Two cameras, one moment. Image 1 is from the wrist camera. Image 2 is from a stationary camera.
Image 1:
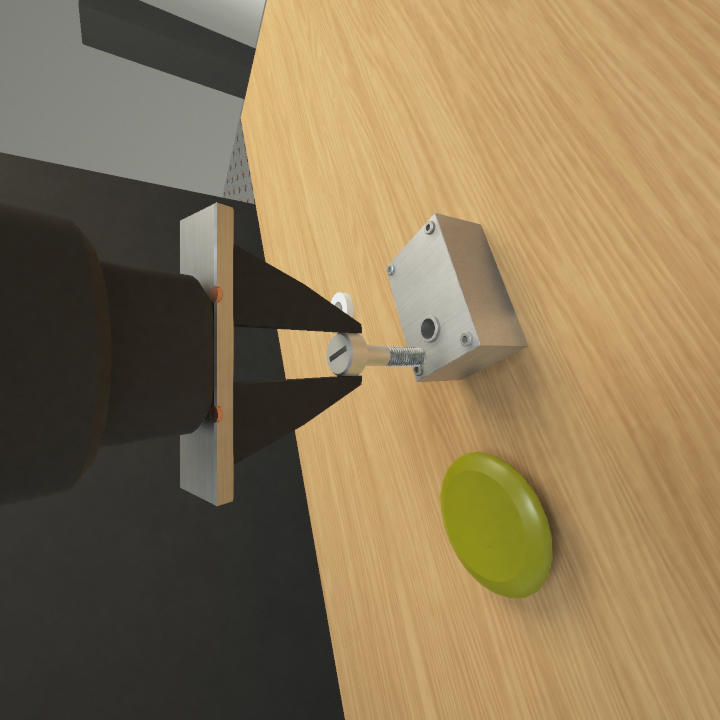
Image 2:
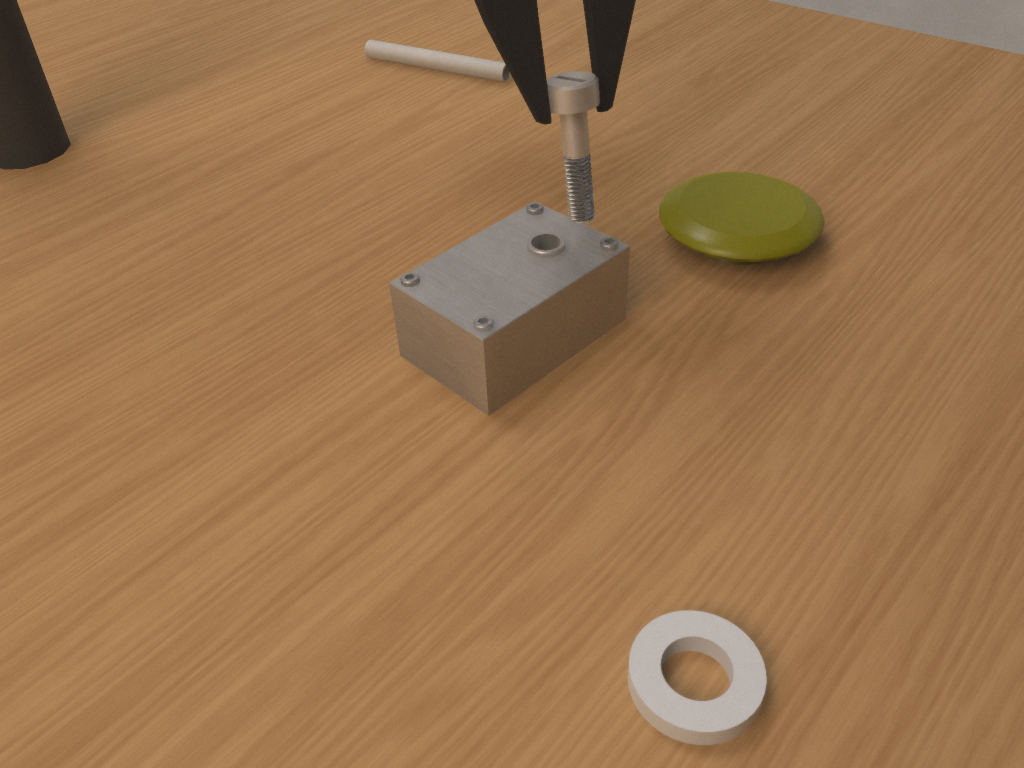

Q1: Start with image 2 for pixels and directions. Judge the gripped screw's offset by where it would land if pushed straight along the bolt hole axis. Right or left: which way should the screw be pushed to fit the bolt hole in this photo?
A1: It should be pushed to the left.
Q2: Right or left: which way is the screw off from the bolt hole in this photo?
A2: It's off to the right.
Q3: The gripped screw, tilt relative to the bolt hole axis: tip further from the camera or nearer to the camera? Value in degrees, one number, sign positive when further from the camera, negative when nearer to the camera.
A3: -7
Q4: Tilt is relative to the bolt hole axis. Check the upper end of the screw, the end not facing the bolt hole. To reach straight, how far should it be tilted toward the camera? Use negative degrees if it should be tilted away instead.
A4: 7°
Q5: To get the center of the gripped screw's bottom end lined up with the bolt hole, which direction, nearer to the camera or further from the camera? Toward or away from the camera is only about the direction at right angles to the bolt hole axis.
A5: Nearer
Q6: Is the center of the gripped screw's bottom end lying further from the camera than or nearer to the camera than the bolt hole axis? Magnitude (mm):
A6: Further, 6.6 mm
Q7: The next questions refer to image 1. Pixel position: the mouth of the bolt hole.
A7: (427, 328)
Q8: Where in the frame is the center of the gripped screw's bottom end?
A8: (419, 357)
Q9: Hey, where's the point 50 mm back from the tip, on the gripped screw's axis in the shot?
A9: (341, 354)
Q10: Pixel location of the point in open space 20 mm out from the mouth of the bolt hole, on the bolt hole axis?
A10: (396, 327)
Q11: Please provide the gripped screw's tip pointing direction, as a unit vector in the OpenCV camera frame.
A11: [0.77, 0.03, 0.63]
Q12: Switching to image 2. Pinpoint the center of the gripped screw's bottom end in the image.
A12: (582, 218)
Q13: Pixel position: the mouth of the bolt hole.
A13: (545, 242)
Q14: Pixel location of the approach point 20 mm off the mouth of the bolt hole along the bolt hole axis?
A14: (545, 194)
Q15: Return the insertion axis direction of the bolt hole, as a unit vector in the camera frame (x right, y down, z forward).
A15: [0.05, 0.75, 0.66]
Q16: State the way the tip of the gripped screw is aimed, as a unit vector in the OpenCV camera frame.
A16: [0.13, 0.82, 0.56]
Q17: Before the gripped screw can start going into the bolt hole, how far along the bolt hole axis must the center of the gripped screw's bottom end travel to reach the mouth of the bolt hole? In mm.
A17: 6.0 mm
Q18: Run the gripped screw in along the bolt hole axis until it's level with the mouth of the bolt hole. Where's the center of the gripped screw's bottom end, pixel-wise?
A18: (581, 232)
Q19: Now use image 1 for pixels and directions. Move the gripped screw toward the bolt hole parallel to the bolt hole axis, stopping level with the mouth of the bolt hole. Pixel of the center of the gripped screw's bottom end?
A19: (428, 357)
